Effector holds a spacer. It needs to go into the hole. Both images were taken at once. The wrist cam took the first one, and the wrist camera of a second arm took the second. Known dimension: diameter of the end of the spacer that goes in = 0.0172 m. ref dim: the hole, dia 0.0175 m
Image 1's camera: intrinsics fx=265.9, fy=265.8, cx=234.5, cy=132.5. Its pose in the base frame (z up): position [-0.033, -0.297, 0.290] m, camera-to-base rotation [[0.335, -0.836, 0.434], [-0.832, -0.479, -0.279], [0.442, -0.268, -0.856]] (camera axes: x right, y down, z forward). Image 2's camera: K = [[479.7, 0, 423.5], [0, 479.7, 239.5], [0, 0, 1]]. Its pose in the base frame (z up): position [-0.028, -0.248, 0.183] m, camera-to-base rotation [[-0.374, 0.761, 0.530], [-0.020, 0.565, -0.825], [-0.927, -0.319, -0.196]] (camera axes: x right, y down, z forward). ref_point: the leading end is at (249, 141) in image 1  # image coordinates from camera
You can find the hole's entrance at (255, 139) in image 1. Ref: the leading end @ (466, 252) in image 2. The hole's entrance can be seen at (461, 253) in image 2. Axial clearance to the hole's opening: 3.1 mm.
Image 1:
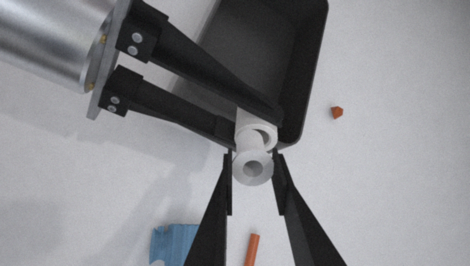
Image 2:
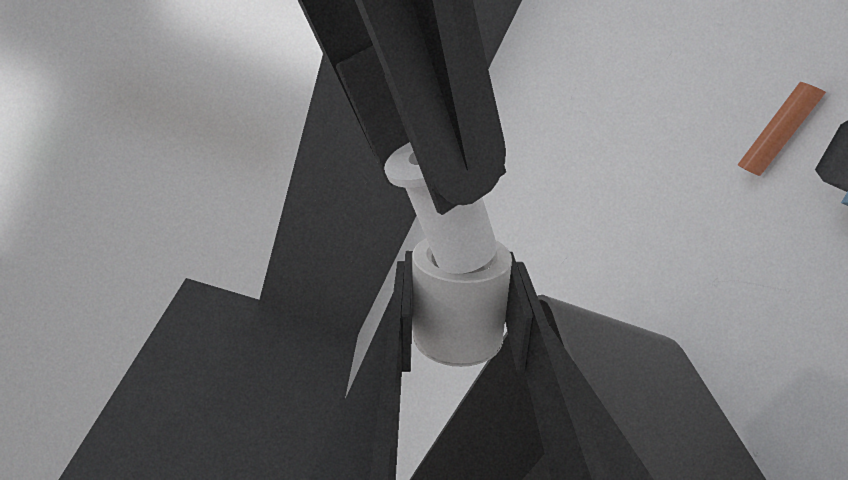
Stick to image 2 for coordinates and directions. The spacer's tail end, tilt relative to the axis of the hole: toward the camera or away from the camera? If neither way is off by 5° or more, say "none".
toward

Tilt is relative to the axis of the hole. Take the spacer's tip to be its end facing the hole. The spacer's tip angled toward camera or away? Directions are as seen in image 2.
away

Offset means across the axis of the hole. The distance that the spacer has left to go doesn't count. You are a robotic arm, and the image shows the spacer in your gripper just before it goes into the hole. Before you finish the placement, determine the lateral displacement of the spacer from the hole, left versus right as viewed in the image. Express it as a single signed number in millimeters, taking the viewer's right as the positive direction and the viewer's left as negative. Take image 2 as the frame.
+1.2 mm

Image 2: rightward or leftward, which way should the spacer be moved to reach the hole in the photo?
leftward

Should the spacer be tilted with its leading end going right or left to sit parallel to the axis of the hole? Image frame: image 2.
left

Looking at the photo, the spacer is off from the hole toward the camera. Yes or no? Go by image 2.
Yes

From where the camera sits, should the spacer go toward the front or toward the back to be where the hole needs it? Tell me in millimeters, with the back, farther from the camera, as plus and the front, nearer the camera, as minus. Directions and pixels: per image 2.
+4.2 mm
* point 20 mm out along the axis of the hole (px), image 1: (255, 164)
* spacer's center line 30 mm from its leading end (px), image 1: (252, 167)
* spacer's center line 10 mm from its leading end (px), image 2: (455, 223)
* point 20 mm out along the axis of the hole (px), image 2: (465, 188)
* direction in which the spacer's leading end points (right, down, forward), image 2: [0.32, 0.77, 0.55]
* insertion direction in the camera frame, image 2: [-0.01, 0.87, 0.48]
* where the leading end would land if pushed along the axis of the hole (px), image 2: (465, 261)
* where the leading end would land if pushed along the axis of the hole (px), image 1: (249, 137)

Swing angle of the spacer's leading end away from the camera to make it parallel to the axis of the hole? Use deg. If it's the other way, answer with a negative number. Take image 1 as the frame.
-20

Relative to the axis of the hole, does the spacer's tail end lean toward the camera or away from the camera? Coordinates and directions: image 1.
toward

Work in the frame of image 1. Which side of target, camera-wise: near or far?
Near.
